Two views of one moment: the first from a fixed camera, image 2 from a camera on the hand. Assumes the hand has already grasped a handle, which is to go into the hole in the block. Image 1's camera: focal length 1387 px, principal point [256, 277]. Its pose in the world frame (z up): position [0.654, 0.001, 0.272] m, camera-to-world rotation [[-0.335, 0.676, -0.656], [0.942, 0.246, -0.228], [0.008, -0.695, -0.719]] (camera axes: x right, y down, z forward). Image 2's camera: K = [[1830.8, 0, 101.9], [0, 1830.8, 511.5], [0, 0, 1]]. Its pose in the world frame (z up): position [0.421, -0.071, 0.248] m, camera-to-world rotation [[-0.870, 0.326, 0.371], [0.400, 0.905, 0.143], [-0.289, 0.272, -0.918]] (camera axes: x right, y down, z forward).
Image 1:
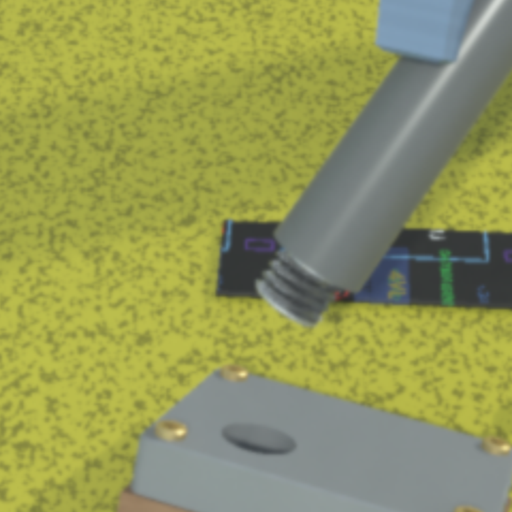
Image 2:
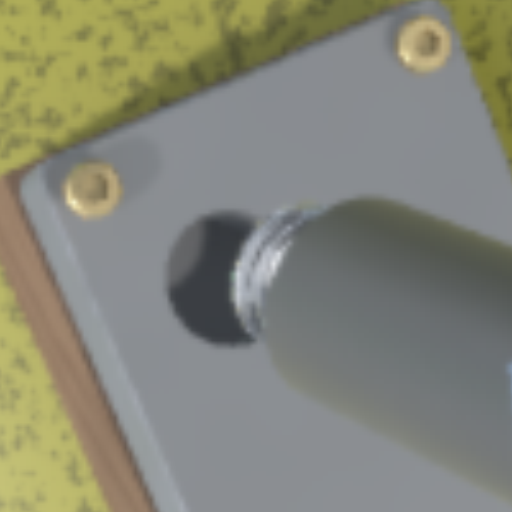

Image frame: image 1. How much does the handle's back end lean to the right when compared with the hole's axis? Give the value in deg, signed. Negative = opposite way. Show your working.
Leading end at [285, 306]
50 mm back along its center line: [425, 106]
If it were straight, that would be at [333, 68]
The difference has a component of 98.5 px to the right
At about 5.03 px/mm, that's 98.5 / 5.03 = 19.6 mm
Its back end leans asin(19.6 / 50) = 23° that way, so its leading end points to the left
=> 23
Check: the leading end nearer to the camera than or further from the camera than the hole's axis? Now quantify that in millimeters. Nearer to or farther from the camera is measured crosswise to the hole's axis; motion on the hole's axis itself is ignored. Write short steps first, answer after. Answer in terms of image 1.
Image 1: leading end at [285, 306], hole at [258, 438]
Image 2: leading end at [294, 275], hole at [231, 278]
Let g be the gap along the axis, d the offset away from image 1's camera, and s the offset to the right in image 1
s ≈ -0.1 mm
In image 1 it looks 27.9 mm out along the axis: 0.93 g + 0.37 d = 27.9
In image 2 it looks 6.4 mm out along the axis: 0.29 g + 0.88 d + 0.37 s = 6.4
Solving: g = 31.2 mm, d = -3.0 mm
=> 3.0 mm nearer
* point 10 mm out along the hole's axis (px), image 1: [267, 395]
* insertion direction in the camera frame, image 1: [-0.19, 0.95, 0.26]
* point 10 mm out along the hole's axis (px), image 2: [256, 272]
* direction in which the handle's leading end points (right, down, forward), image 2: [-0.45, -0.35, 0.82]
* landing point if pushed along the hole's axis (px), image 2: [211, 292]
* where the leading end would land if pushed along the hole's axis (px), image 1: [257, 443]
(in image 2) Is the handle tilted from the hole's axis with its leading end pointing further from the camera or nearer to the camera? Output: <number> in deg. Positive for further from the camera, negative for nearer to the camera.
-11
